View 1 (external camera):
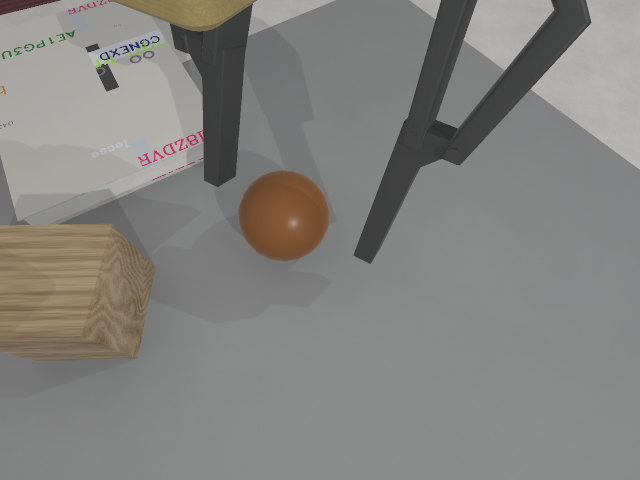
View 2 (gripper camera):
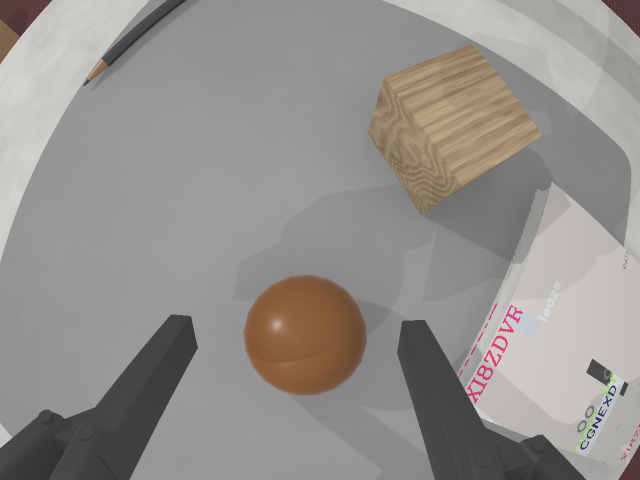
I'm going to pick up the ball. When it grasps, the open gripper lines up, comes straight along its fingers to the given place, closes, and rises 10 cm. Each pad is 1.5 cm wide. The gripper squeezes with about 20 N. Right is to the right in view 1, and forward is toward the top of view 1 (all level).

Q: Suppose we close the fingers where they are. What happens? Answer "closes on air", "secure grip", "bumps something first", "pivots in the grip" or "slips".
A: secure grip
